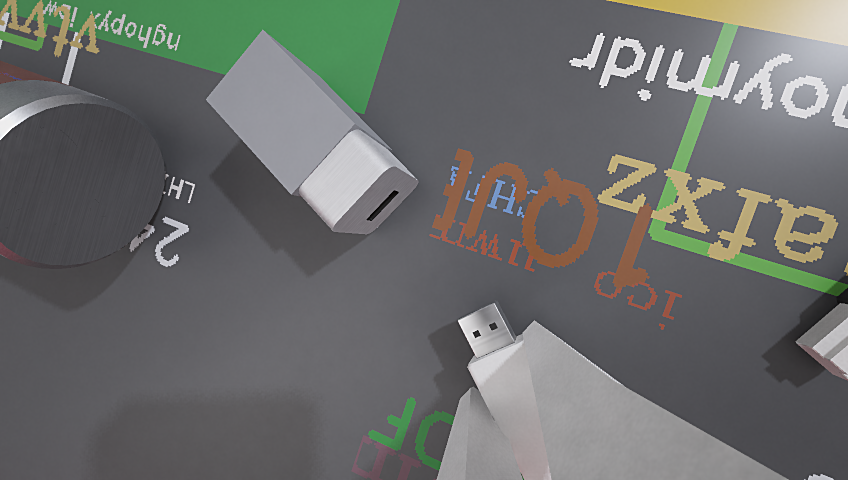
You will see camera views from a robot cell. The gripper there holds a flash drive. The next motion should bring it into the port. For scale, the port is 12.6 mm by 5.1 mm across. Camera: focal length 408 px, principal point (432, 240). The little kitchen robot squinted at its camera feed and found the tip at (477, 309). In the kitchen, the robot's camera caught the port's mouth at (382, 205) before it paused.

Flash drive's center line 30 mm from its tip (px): (527, 408)
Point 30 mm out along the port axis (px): (450, 277)
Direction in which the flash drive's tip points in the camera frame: [-0.45, -0.89, 0.10]
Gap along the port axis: 41.8 mm
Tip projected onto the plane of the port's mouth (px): (379, 206)

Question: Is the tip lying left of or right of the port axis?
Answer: Left

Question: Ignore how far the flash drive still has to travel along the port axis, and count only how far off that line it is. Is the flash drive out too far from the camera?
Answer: No

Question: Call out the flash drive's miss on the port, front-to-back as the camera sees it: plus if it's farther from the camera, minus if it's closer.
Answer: -2.0 mm

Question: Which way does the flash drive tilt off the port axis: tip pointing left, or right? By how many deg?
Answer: Right, 16°

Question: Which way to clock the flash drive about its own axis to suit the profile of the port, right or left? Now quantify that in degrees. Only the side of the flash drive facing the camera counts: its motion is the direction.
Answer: Right, 7°

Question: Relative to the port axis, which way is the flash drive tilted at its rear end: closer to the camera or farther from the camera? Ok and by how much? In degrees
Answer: Farther, 4°

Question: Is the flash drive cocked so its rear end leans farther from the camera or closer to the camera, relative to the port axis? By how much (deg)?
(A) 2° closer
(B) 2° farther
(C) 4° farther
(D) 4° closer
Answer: C

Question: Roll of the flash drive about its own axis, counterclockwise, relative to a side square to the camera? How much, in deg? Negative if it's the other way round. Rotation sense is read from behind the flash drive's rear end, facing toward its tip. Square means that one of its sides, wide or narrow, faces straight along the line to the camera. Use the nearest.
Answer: 17
